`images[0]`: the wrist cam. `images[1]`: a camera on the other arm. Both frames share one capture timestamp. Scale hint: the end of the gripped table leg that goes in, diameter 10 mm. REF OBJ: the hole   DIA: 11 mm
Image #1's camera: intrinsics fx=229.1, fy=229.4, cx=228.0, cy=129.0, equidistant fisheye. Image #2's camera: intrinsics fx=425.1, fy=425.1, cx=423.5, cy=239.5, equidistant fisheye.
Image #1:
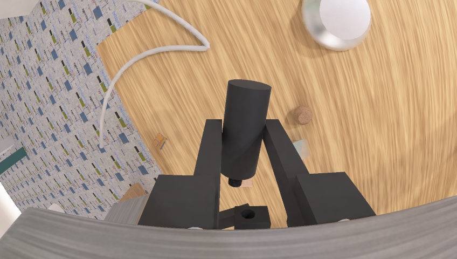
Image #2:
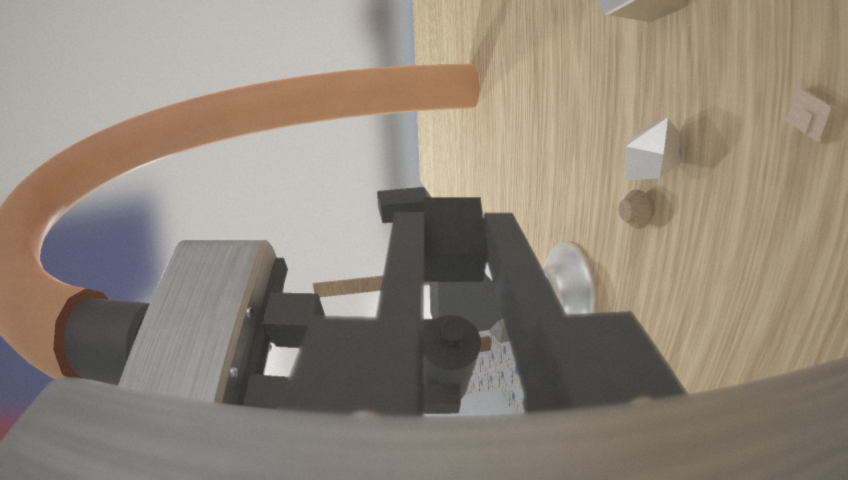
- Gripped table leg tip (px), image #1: (234, 183)
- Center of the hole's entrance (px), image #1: (248, 213)
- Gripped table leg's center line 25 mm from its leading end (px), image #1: (239, 153)
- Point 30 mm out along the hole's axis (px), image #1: (251, 183)
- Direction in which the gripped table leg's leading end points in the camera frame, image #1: [-0.11, 0.91, 0.39]
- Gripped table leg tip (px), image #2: (452, 329)
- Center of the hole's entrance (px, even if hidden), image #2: (453, 260)
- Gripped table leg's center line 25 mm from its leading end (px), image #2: (449, 352)
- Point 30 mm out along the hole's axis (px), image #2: (449, 306)
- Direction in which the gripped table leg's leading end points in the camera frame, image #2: [0.01, -0.61, -0.79]
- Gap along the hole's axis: 29 mm
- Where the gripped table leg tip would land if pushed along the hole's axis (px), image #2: (457, 286)
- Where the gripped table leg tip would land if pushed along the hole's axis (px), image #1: (233, 212)

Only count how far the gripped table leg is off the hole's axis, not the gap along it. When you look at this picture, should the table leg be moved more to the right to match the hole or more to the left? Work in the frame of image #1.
right

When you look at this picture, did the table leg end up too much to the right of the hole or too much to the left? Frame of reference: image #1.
left

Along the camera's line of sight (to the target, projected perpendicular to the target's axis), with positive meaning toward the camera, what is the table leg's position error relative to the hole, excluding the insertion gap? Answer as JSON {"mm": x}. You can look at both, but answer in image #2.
{"mm": 11}

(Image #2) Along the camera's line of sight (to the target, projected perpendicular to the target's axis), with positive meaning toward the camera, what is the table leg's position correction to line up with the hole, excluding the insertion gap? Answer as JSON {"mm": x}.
{"mm": -11}
